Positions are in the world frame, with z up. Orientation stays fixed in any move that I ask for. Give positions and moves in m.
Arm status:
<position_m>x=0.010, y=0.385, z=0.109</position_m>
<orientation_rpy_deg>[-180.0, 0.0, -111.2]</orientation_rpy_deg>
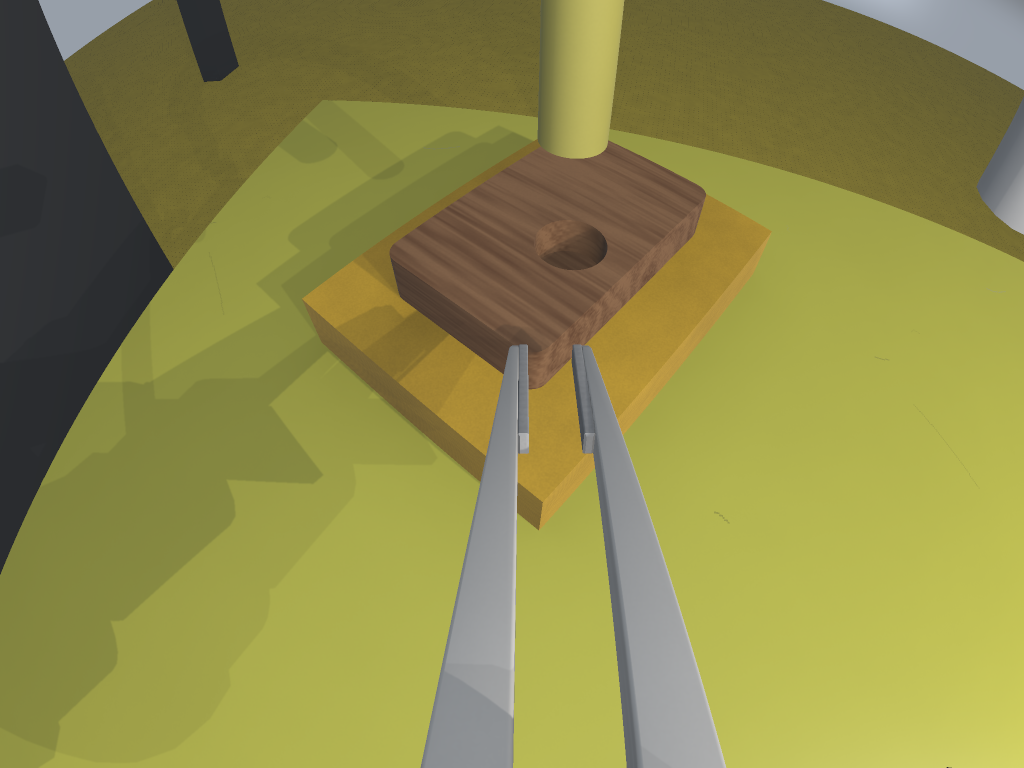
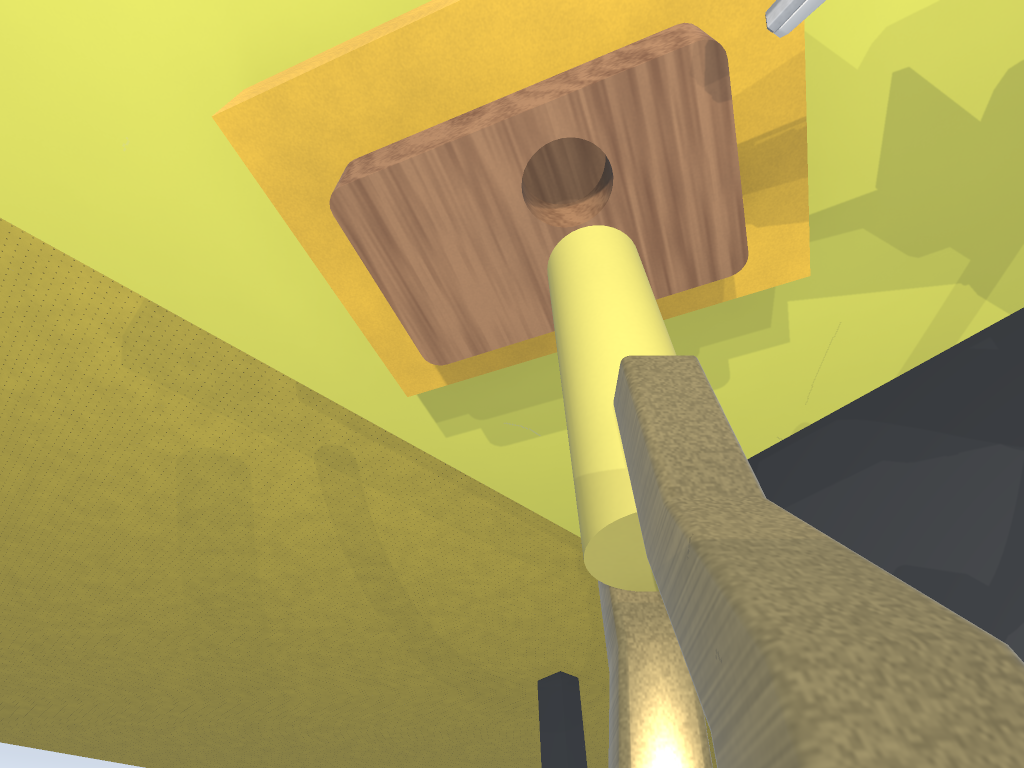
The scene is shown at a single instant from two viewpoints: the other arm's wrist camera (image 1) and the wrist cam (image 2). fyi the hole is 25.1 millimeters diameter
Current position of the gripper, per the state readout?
x=0.010, y=0.385, z=0.109
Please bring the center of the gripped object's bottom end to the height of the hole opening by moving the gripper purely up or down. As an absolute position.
x=0.010, y=0.385, z=0.067
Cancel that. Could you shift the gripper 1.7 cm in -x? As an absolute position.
x=-0.007, y=0.385, z=0.109
